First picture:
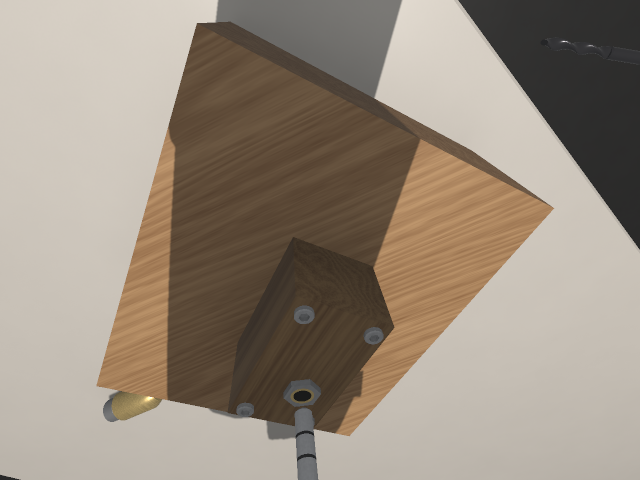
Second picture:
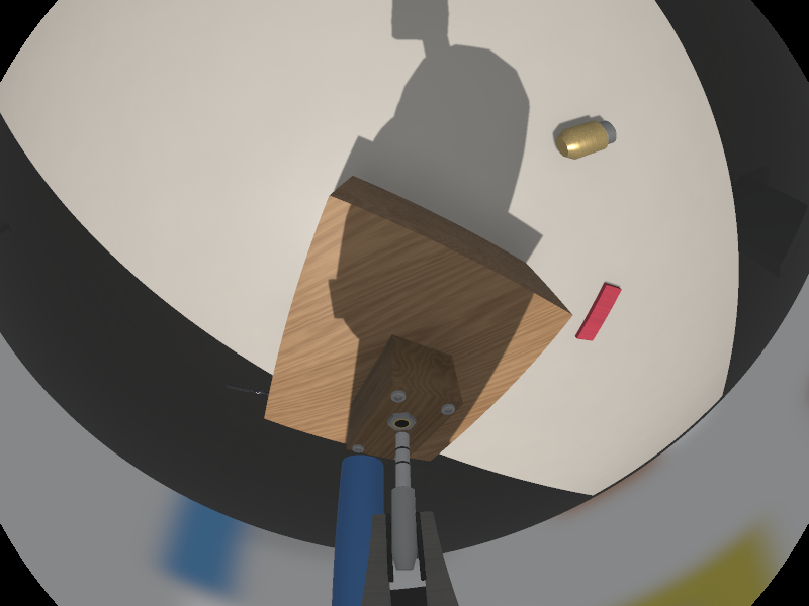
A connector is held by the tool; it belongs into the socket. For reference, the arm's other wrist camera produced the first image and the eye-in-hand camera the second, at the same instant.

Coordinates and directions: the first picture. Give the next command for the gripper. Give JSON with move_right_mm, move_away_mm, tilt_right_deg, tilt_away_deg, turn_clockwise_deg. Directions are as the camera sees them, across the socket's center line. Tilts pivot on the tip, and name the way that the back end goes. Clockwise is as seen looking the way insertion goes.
{"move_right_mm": 0.0, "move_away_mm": 0.0, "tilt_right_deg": -1, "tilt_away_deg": 0, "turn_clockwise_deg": 0}
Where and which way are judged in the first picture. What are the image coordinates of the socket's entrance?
(302, 396)
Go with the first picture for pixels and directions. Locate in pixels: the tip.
(303, 411)
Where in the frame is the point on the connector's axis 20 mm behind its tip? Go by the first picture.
(307, 470)
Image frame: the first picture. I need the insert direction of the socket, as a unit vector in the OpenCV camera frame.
[-0.08, -0.52, 0.85]
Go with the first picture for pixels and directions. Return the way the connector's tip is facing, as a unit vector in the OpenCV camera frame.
[-0.10, -0.52, 0.85]
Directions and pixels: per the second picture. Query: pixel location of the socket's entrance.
(401, 423)
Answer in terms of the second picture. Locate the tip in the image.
(402, 433)
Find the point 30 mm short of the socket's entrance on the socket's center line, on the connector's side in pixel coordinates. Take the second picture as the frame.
(404, 478)
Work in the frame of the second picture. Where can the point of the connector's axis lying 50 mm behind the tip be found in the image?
(404, 533)
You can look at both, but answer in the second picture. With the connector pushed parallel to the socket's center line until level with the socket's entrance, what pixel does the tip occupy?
(401, 423)
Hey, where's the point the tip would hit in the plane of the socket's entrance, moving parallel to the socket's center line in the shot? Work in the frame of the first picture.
(302, 396)
